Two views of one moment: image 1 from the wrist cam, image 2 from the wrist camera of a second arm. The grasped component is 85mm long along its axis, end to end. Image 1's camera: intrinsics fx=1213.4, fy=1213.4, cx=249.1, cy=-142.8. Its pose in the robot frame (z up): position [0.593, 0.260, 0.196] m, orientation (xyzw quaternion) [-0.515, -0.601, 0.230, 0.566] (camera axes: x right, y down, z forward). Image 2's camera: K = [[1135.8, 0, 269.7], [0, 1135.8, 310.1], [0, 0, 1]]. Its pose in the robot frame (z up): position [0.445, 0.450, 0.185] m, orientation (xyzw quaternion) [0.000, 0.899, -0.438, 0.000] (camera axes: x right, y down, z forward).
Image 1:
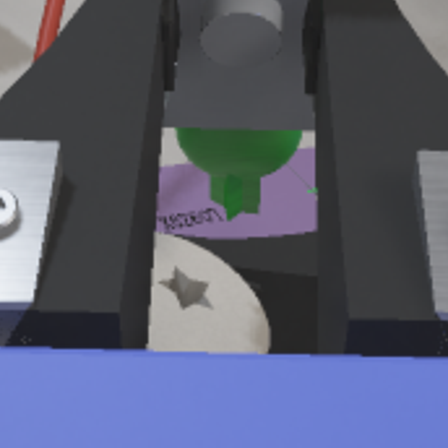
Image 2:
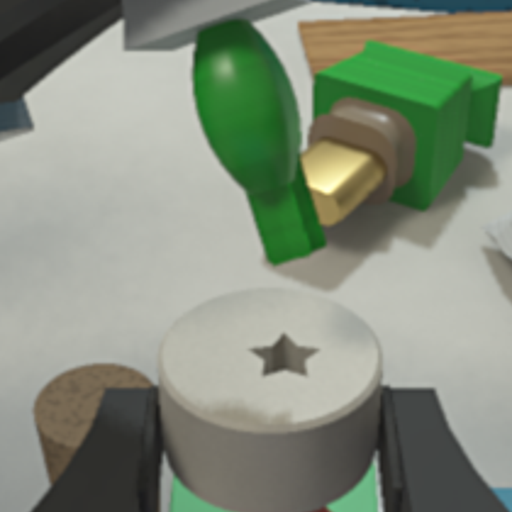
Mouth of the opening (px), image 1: [187, 289]
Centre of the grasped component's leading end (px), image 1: [236, 200]
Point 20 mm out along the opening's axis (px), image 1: [243, 187]
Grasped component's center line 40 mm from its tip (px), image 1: [241, 18]
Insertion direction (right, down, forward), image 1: [-0.43, 0.86, 0.26]
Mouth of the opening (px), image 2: [284, 356]
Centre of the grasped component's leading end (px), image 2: [296, 257]
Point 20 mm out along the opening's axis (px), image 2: [285, 231]
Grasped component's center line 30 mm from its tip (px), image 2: [221, 21]
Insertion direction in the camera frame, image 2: [0.00, 0.80, 0.60]
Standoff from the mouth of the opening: 16.7 mm
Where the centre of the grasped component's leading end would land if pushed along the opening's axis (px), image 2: [294, 360]
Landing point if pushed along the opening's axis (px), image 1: [191, 285]
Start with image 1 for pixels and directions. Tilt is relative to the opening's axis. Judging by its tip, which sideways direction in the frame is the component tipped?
Right
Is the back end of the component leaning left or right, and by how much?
Left, 16°
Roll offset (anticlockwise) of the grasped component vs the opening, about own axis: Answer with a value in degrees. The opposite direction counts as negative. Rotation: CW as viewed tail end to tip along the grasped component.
-6
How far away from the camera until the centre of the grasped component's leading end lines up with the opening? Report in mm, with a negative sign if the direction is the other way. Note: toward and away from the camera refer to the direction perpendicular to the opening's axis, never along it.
-1.5
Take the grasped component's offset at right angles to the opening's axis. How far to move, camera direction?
1.5 mm toward the camera.
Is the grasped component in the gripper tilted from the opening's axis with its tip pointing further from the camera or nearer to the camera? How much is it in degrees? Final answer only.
Further, 29°
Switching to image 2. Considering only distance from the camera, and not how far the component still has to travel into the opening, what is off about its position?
It is too close to the camera
